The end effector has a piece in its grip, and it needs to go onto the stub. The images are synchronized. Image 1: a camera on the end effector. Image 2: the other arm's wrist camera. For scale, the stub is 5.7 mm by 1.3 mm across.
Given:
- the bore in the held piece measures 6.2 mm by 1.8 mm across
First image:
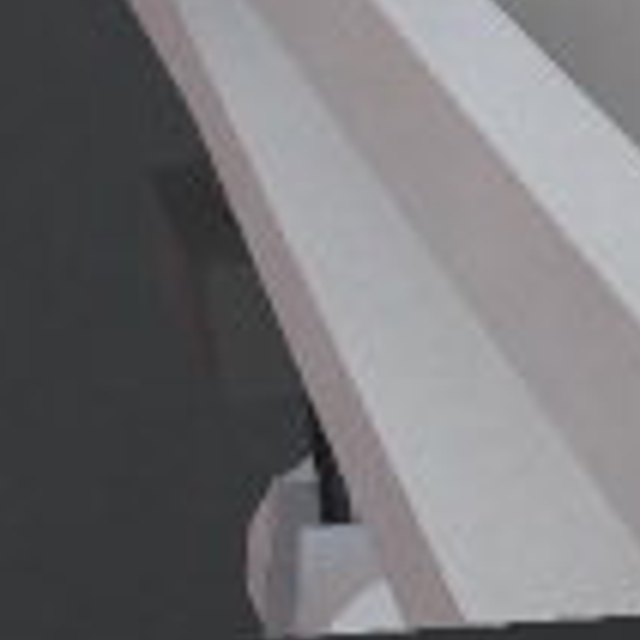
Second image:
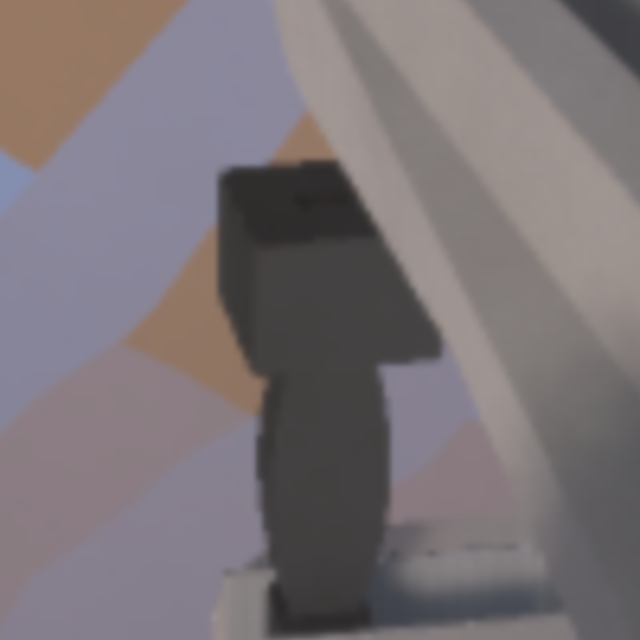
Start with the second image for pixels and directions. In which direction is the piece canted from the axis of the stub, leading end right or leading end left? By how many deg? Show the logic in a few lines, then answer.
Leading end at x=331, y=198
30 mm back along its center line: x=323, y=474
If it were straight, that would be at x=324, y=477
The difference has a component of 2.0 px left
At about 11.46 px/mm, that's 2.0 / 11.46 = 0.2 mm
Its tail end leans asin(0.2 / 30) = 0° that way
=> 0°
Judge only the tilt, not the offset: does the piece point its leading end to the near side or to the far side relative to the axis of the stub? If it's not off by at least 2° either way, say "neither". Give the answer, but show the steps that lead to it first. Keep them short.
Leading end at x=331, y=198
30 mm back along its center line: x=323, y=474
If it were straight, that would be at x=324, y=477
The difference has a component of 3.0 px to the far side
At about 7.31 px/mm, that's 3.0 / 7.31 = 0.4 mm
Its tail end leans asin(0.4 / 30) = 1° that way, so its leading end points to the near side
=> neither
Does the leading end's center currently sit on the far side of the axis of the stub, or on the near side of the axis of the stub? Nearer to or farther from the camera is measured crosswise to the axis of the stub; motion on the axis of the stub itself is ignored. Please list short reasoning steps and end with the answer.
The second image: leading end at x=331, y=198, stub at x=378, y=147
The first image: leading end at x=257, y=335, stub at x=324, y=418
Let g be the gap along the axis, d the offset away from the second image's camera, and s the offset to the right in the second image
s ≈ -3.7 mm
In the second image it looks 4.7 mm out along the axis: 0.85 g - 0.53 d - 0.01 s = 4.7
In the first image it looks -4.9 mm across the axis (right is positive): -0.84 d + 0.54 s = -4.9
Solving: g = 7.6 mm, d = 3.5 mm
=> far side
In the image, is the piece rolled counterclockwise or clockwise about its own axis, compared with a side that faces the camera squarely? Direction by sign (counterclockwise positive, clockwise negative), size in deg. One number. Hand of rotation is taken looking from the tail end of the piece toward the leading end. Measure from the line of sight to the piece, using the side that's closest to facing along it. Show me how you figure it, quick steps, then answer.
Across its leading end, its midline runs from x=234, y=207 to x=428, y=189
Square to the camera, that would run from x=231, y=190 to x=433, y=206
So it's rolled about 18° clockwise
=> -18
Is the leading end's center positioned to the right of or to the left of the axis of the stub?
left
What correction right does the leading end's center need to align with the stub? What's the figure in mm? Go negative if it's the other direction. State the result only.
3.7
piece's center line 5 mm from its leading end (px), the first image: x=250, y=287
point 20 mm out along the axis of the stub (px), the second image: x=372, y=345
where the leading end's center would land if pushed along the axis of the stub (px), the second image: x=333, y=122
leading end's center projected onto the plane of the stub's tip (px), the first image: x=266, y=408
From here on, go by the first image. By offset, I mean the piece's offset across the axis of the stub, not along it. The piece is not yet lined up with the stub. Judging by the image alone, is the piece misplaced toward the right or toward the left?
Toward the left
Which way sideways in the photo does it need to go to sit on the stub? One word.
right
